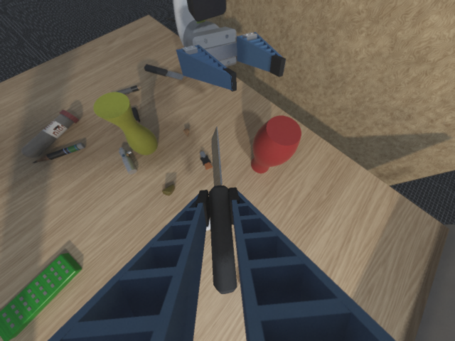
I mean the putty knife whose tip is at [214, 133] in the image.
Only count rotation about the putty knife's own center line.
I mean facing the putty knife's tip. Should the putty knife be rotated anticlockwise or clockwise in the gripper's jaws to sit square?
Clockwise
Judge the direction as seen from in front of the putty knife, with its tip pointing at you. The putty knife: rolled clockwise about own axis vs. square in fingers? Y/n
No
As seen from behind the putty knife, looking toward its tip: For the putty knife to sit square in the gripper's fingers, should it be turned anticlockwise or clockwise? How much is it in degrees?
18.5 degrees anticlockwise
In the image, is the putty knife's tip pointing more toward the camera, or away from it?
Away
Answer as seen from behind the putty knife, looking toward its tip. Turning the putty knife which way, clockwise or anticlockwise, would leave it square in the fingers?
Anticlockwise
